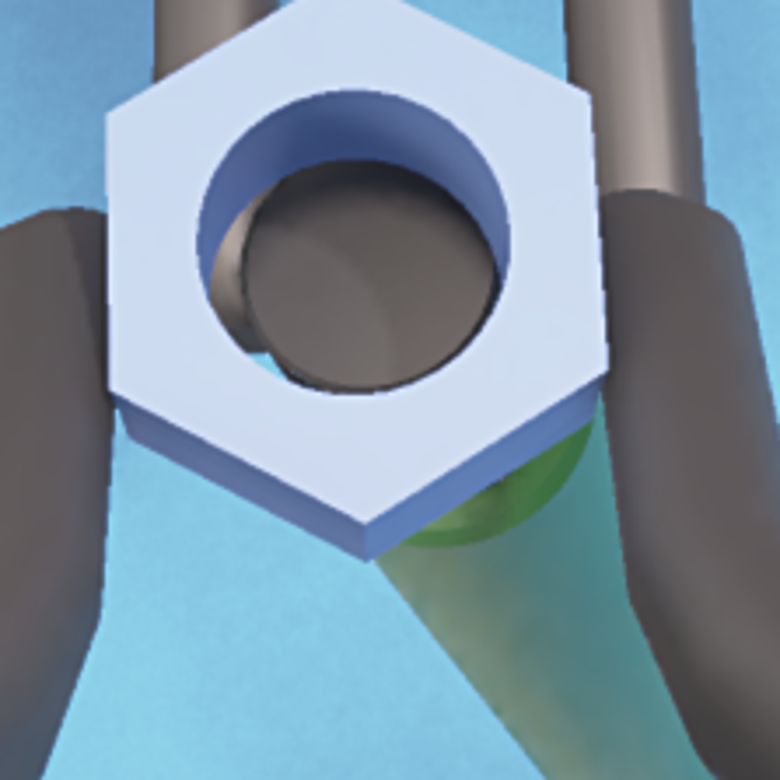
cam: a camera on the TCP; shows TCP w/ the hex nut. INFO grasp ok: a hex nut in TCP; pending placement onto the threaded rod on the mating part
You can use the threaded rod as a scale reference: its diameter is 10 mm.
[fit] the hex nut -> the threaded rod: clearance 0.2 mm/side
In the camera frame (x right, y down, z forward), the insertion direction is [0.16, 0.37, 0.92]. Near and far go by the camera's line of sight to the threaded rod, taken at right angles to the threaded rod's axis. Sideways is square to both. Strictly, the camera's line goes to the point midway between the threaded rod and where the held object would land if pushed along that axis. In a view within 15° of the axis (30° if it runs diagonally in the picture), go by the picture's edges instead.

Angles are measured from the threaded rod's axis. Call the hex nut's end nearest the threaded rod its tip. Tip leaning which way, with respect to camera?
Away from the camera.
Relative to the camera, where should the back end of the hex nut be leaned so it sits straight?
Away from the camera
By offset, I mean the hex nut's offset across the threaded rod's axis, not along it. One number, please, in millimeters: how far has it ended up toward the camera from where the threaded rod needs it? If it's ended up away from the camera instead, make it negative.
+2 mm
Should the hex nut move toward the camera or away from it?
away
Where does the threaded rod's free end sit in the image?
(369, 264)
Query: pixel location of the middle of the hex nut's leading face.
(355, 300)
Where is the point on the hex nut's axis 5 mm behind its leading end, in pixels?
(354, 265)
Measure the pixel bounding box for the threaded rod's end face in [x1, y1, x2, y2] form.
[240, 138, 500, 393]
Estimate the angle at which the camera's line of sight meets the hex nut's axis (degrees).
13°
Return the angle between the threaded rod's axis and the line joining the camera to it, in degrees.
18°
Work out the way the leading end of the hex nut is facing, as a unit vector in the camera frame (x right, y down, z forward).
[0.00, 0.33, 0.94]
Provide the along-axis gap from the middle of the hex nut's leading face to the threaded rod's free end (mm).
3 mm
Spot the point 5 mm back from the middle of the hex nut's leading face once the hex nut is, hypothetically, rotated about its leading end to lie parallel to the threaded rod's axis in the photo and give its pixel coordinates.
(331, 260)
